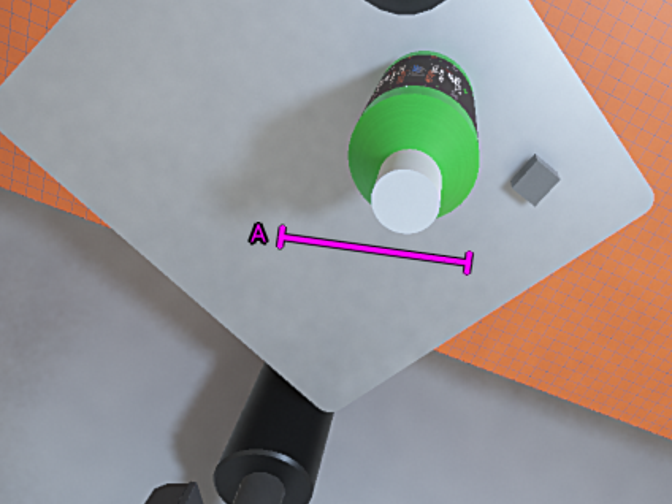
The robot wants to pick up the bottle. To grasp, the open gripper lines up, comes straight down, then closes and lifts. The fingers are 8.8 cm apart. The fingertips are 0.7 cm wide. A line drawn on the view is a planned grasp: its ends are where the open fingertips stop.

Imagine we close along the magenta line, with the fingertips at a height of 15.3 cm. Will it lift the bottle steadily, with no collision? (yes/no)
no
